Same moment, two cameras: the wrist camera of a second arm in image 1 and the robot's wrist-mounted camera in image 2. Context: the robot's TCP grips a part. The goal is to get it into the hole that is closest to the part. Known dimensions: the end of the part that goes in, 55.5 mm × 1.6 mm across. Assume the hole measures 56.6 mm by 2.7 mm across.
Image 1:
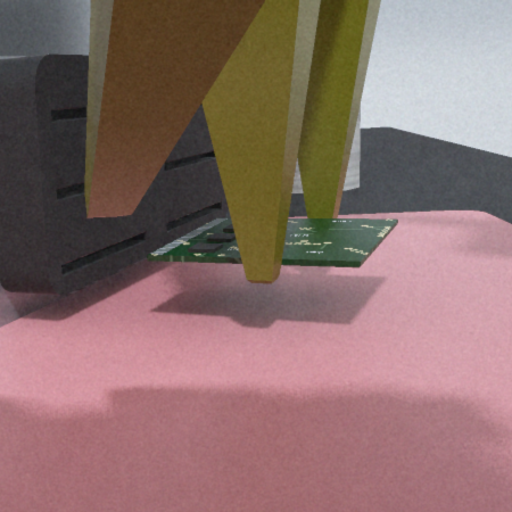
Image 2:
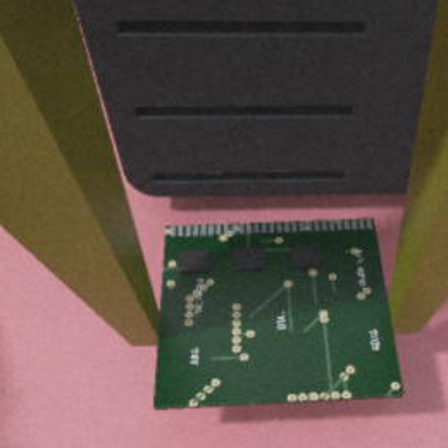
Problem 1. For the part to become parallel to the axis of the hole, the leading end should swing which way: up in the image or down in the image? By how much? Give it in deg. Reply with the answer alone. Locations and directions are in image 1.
0 degrees

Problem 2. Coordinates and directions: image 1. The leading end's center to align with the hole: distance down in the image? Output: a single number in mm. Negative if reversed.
5

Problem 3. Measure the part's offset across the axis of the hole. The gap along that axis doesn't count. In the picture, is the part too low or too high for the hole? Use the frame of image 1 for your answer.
It's too high in the picture.

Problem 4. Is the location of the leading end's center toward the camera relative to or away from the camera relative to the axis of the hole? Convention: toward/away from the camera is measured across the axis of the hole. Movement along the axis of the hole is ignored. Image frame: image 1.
Away

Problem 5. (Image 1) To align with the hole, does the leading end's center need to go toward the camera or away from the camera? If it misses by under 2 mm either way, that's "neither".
Toward

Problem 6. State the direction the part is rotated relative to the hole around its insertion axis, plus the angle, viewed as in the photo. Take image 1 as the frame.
counterclockwise, 2°

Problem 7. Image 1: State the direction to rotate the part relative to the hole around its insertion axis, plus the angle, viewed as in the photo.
clockwise, 2°
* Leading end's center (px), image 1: (184, 237)
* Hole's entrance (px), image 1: (108, 251)
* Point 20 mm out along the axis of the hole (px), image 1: (170, 253)
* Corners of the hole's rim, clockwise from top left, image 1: (62, 265), (146, 232), (146, 240), (63, 275)
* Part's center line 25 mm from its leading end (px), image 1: (269, 238)
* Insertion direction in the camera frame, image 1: [-0.87, -0.06, 0.49]
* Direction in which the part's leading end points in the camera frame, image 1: [-0.87, -0.06, 0.49]
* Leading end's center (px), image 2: (270, 223)
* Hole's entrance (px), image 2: (250, 177)
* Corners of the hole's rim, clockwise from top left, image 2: (151, 174), (346, 172), (345, 179), (153, 182)
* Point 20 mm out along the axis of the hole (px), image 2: (251, 227)
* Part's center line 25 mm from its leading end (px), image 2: (274, 297)
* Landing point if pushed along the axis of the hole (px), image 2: (267, 165)
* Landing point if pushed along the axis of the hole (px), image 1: (115, 236)

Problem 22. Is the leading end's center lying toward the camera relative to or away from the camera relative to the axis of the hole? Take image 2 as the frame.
Toward

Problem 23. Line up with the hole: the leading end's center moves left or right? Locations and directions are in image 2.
Left
